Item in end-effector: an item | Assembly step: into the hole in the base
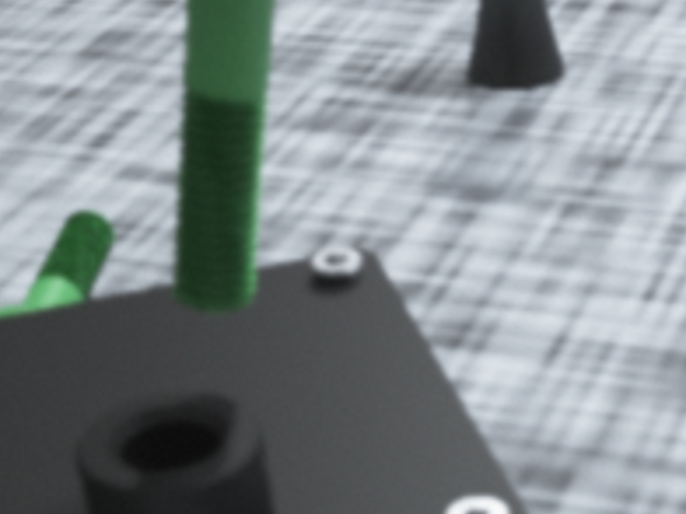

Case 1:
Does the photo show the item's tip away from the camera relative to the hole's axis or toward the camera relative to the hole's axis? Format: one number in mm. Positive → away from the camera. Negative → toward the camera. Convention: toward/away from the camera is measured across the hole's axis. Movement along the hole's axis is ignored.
12.9

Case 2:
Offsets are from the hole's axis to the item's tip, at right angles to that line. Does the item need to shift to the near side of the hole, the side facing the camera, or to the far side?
near

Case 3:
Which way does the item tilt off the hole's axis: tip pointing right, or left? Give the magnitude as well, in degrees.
Left, 12 deg

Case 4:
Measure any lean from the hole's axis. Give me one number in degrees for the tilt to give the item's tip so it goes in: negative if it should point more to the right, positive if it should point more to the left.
-12°

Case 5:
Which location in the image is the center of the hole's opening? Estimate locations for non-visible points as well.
(168, 438)

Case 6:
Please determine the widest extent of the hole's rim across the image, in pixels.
102 px

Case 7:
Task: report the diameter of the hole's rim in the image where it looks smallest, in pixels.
53 px

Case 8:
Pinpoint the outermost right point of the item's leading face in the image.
(252, 297)

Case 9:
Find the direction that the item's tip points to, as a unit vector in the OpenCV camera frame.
[-0.16, 0.81, 0.56]

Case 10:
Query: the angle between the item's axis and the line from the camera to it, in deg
64 deg

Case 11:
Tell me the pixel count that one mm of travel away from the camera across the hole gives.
5.7

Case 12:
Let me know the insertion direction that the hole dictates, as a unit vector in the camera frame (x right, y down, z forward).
[0.04, 0.78, 0.62]

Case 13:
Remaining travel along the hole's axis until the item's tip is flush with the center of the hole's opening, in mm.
7.0 mm

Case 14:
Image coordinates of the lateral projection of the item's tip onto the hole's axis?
(155, 372)

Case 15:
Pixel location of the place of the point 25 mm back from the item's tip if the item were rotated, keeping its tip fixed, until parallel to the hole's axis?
(169, 43)

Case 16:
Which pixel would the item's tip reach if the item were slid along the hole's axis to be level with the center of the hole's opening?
(223, 358)
